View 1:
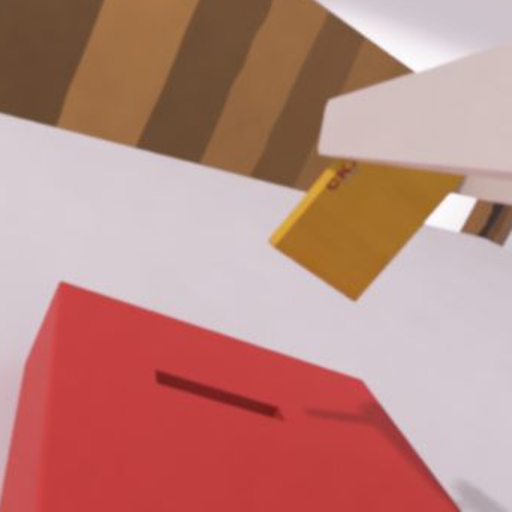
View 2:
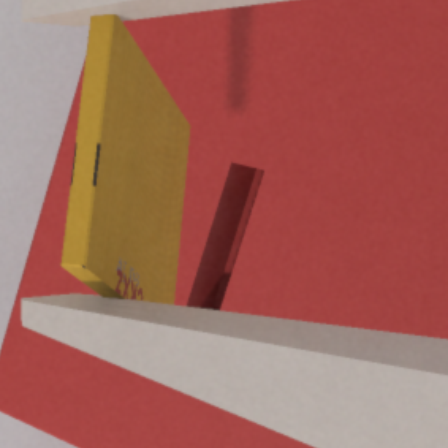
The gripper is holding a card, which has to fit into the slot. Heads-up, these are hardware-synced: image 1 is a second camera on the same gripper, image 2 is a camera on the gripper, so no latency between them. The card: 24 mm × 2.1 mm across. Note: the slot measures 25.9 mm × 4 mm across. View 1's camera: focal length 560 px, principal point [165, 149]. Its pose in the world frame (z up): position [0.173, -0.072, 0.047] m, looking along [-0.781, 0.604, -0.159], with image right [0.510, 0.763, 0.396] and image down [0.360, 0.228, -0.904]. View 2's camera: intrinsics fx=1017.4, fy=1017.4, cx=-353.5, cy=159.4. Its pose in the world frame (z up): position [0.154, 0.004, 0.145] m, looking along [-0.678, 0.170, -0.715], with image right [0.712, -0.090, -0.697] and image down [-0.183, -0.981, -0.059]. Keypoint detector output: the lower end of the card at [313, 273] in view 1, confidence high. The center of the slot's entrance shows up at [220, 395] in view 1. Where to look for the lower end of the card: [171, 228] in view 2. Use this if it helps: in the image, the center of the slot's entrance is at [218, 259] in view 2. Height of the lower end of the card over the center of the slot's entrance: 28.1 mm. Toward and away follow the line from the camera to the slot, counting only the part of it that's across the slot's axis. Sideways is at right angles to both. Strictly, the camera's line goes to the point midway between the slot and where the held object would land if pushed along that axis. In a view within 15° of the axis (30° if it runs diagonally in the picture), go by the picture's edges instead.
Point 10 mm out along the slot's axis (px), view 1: [243, 349]
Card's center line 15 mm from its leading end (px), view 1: [370, 207]
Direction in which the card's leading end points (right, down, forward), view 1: [-0.62, 0.78, 0.11]
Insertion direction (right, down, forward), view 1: [-0.40, 0.90, 0.16]
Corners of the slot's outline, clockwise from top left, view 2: [231, 162], [264, 170], [205, 357], [173, 345]
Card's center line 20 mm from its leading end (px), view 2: [123, 174]
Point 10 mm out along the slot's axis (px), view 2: [194, 260]
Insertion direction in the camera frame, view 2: [0.70, 0.06, 0.71]
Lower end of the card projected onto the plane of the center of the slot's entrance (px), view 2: [241, 230]
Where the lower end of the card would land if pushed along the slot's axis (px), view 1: [245, 408]
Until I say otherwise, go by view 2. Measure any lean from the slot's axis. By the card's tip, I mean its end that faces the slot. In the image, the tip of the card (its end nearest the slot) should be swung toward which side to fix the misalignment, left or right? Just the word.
right
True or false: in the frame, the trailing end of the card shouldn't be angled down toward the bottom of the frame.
False
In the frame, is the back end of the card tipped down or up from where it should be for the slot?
up
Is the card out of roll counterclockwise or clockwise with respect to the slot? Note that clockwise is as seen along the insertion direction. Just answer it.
Counterclockwise
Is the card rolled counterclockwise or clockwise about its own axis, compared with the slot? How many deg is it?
15° counterclockwise
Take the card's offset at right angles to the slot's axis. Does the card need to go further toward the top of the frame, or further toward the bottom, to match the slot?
Further toward the bottom
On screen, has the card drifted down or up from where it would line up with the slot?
Up
